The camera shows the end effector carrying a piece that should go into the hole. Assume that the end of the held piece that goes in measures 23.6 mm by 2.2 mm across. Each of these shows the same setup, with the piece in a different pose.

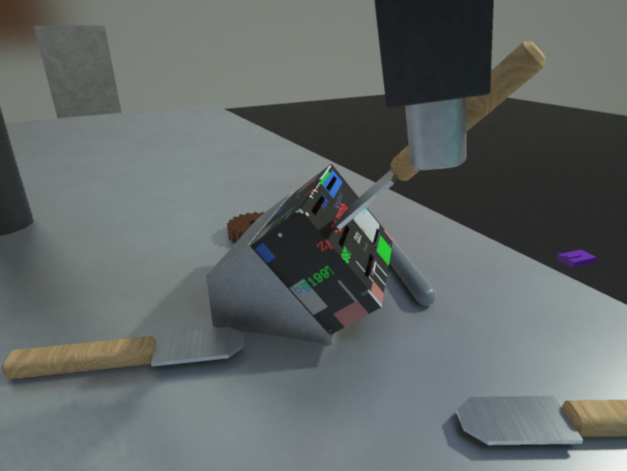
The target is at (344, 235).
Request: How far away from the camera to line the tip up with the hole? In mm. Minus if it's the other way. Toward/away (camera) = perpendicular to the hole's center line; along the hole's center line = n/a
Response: 4
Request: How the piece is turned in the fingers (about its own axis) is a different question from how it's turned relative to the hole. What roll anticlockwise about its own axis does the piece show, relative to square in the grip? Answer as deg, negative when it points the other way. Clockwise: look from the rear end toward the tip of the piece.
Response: -12
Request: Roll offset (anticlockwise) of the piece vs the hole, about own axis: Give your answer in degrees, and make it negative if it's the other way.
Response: 0
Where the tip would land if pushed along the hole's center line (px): (334, 226)
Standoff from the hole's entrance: 1 mm

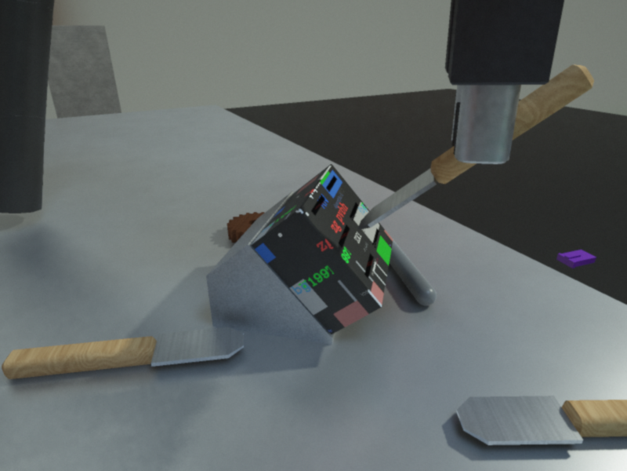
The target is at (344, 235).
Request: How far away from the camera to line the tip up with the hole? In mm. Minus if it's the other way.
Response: 0
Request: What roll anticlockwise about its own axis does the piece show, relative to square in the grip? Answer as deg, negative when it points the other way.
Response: 0
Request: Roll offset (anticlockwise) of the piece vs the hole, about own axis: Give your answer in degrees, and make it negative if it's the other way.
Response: 0
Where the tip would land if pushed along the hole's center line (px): (344, 235)
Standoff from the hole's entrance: 11 mm

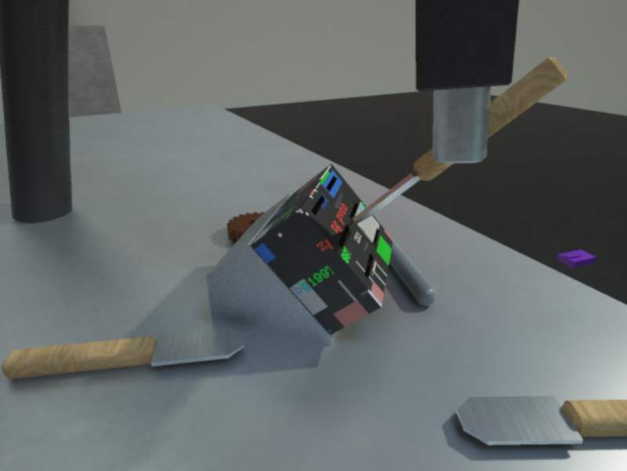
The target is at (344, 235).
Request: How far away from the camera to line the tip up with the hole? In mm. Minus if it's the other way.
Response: -6
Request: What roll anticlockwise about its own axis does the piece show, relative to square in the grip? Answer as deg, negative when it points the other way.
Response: -20
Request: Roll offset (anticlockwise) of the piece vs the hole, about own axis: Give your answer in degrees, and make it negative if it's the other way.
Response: -20
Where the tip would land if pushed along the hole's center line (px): (345, 229)
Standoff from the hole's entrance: 5 mm

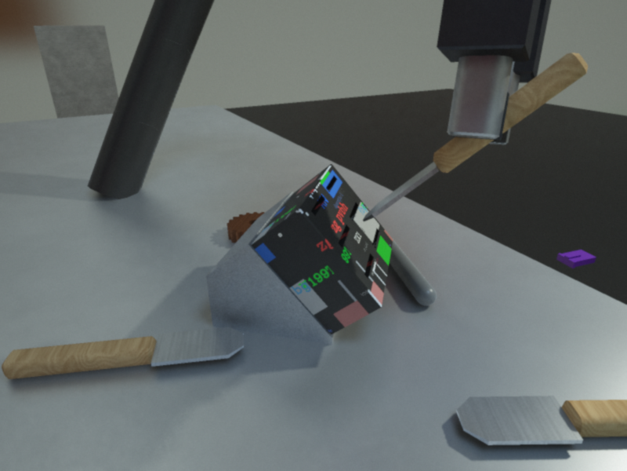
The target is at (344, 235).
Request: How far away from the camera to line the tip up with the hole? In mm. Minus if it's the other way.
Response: -4
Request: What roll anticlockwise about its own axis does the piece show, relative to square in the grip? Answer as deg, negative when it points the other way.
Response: 18
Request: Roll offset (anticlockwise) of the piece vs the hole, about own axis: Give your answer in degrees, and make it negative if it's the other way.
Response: -6
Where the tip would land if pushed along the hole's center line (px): (345, 231)
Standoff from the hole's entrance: 14 mm

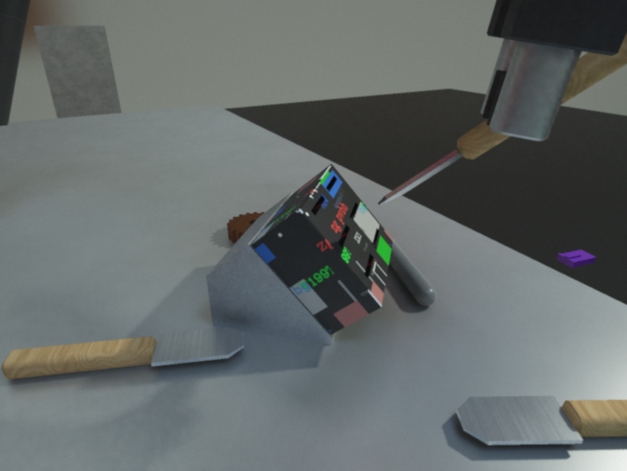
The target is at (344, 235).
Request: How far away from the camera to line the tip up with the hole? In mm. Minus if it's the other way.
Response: 1
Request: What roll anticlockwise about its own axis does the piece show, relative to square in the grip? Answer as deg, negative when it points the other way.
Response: -20
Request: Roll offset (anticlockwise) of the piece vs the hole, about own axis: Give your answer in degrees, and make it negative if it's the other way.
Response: -20
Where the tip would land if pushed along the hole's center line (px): (340, 231)
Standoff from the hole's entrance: 28 mm

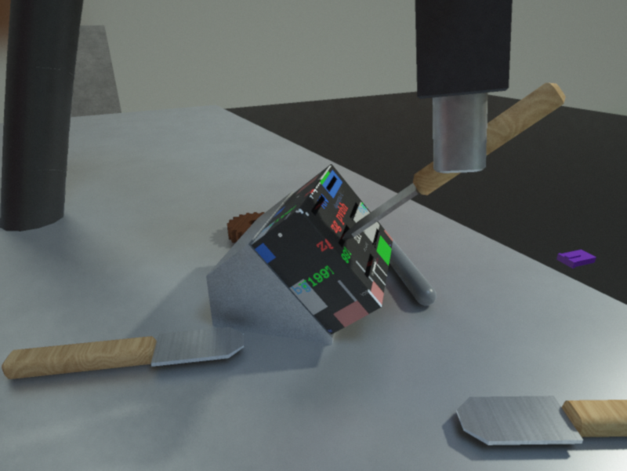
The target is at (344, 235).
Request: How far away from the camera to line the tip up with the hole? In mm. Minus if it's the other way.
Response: 2
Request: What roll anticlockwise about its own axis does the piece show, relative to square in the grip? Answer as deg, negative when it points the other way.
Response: 0
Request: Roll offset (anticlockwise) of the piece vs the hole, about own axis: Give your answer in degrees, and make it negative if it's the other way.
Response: -5
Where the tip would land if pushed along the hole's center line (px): (343, 237)
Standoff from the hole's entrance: 0 mm

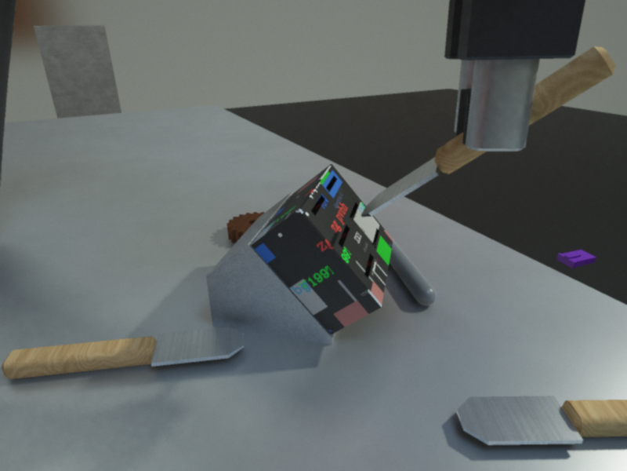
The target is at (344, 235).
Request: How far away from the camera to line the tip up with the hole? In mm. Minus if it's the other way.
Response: 1
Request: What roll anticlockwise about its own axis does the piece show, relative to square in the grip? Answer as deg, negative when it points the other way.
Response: 0
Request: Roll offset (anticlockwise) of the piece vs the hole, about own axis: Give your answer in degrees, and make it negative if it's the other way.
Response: 0
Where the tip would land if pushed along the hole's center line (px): (338, 229)
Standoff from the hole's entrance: 17 mm

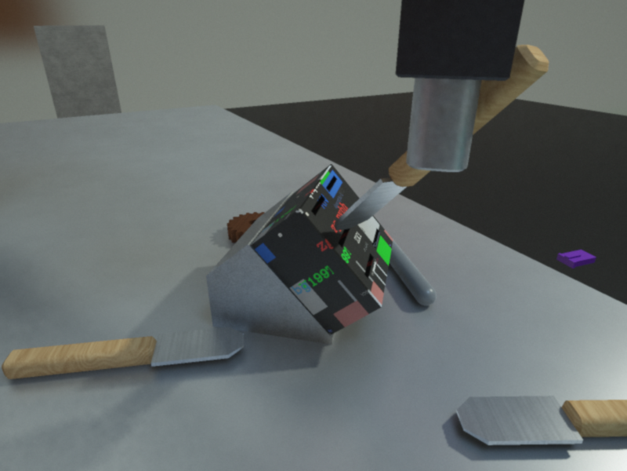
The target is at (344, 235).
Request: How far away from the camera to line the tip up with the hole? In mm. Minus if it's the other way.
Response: 4
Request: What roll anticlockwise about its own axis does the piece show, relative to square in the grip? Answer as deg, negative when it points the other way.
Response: -33
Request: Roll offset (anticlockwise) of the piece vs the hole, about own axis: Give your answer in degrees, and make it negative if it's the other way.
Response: -31
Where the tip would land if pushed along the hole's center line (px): (338, 232)
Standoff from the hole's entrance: 3 mm
